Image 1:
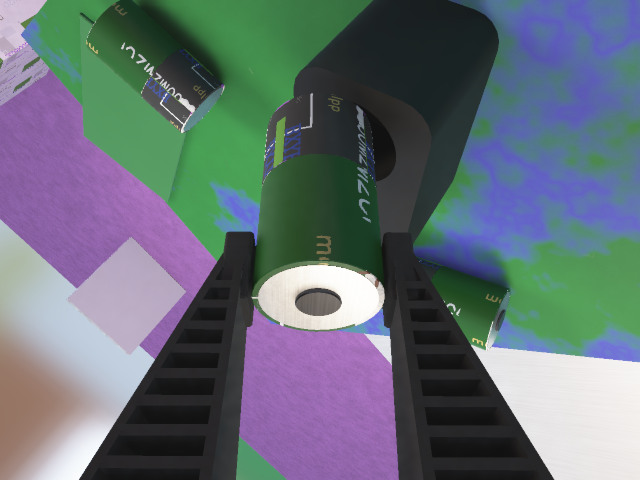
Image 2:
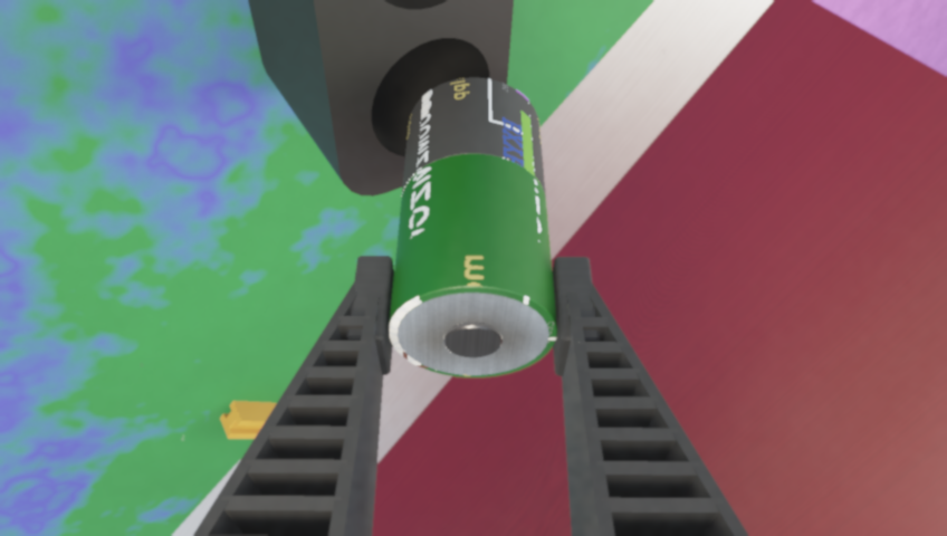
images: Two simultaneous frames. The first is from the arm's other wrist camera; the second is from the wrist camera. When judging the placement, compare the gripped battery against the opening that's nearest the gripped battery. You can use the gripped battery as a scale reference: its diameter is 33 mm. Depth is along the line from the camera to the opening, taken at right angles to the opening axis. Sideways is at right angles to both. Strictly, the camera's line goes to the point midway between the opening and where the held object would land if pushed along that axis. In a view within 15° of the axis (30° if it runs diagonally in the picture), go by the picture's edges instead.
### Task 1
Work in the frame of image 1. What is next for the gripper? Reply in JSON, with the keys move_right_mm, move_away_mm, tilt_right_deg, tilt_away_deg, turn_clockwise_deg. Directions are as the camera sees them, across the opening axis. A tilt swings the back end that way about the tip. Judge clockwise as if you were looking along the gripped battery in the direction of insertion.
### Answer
{"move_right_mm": 9.1, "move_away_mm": 2.6, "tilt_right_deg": -27, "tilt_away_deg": 17, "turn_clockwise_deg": 0}
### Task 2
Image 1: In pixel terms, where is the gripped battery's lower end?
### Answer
x=319, y=135
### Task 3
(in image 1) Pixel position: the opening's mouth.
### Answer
x=350, y=142
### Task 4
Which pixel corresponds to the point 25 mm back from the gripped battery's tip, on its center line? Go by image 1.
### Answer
x=318, y=193
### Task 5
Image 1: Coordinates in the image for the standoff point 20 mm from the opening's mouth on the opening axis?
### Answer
x=318, y=180
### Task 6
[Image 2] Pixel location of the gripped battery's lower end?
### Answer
x=474, y=131
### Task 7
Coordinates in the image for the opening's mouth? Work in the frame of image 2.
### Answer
x=432, y=101
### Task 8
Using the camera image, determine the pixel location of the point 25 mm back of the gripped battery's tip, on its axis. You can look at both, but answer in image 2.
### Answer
x=473, y=203
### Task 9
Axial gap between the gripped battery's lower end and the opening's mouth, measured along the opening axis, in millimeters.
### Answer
8.4 mm
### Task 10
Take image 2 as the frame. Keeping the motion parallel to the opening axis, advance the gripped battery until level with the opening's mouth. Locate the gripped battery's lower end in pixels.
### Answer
x=457, y=113
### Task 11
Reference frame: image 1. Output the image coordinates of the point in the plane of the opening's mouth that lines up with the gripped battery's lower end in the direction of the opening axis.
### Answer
x=332, y=120
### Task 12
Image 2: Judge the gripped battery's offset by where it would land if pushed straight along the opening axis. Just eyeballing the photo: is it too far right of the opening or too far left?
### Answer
It's too far right.
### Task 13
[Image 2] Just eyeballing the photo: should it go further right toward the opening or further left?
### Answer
It should go further left.
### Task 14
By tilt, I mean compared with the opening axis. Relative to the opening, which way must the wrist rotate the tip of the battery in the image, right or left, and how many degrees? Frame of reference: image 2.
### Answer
Left, 27 degrees
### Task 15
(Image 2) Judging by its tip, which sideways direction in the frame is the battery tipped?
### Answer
Right
